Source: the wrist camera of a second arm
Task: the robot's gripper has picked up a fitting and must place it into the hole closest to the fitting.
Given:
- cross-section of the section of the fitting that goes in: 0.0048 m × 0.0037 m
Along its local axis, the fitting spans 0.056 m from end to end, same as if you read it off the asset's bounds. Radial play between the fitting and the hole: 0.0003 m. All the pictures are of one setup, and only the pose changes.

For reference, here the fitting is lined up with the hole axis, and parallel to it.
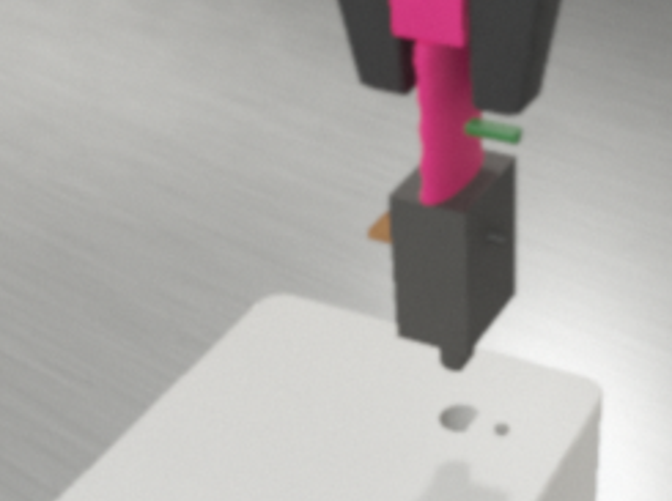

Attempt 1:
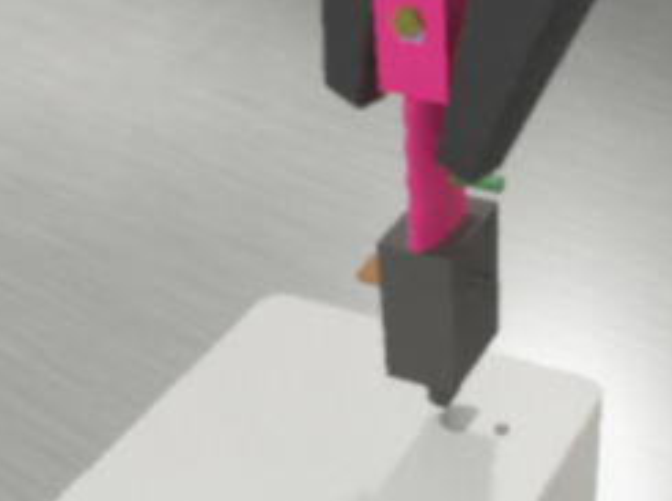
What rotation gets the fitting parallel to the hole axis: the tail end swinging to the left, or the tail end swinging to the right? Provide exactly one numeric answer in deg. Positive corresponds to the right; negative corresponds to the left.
0.0
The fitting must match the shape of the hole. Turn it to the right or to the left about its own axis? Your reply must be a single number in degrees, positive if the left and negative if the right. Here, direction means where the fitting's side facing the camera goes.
1.3
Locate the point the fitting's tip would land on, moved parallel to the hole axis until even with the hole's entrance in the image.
(445, 409)

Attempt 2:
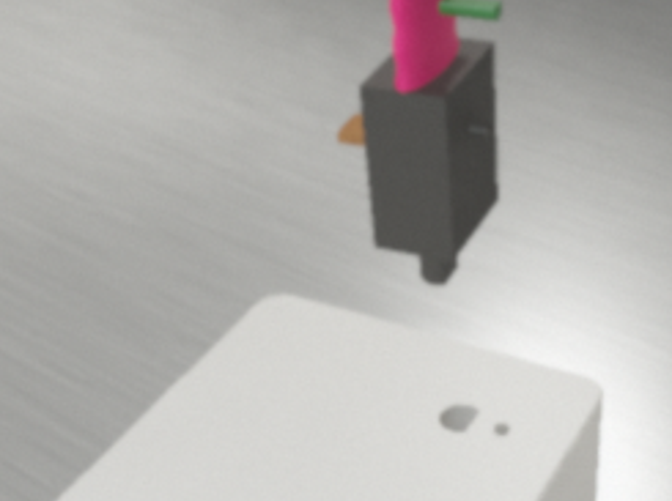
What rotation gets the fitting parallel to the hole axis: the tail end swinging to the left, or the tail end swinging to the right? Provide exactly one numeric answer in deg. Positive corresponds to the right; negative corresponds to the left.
1.1
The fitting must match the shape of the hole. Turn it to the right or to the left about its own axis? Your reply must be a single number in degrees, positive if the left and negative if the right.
3.6
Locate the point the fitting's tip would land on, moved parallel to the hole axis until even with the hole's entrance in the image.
(447, 433)

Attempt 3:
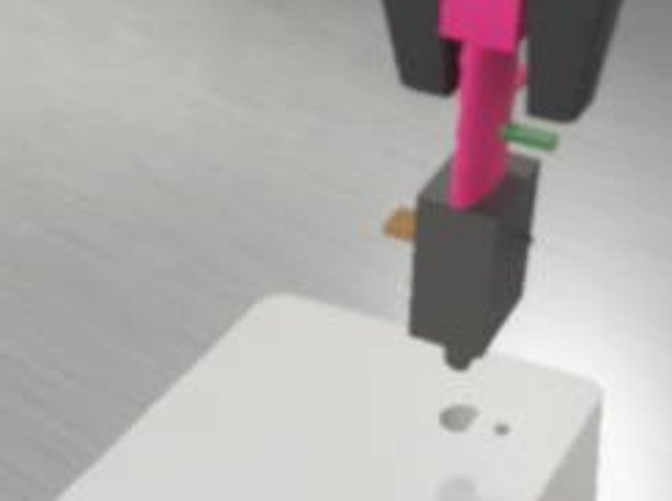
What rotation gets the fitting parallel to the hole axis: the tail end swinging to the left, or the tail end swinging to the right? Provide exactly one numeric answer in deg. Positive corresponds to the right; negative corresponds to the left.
-5.4
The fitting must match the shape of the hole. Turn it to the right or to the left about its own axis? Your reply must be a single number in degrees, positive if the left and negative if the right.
3.0
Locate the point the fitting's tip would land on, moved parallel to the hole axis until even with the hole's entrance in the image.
(464, 425)
